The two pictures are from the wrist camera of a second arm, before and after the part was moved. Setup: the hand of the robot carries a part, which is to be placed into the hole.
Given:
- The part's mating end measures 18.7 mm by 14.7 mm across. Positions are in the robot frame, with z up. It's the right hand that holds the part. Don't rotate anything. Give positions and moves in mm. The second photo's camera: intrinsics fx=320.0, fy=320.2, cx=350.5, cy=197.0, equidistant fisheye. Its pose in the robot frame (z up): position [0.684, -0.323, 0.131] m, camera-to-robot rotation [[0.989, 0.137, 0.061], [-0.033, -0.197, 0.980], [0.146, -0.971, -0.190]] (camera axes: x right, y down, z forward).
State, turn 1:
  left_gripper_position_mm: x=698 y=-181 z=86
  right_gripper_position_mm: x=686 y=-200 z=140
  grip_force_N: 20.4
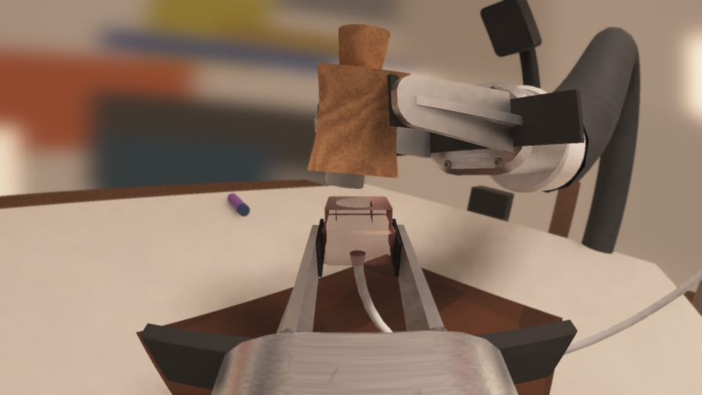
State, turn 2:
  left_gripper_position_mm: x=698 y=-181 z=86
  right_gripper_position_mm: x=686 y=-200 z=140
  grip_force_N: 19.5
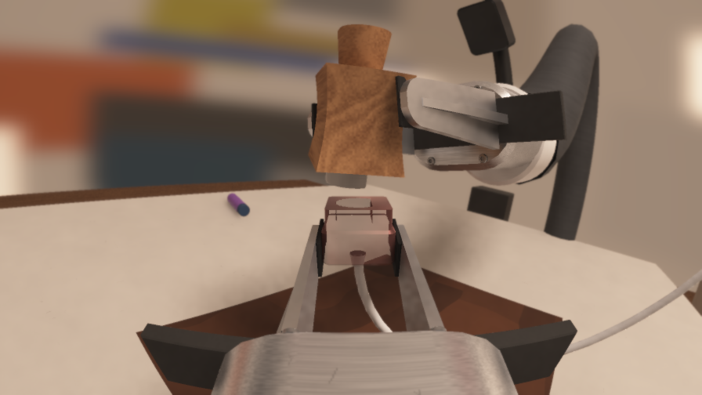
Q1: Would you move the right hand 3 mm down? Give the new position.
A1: x=686 y=-200 z=137

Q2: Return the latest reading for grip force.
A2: 19.5 N
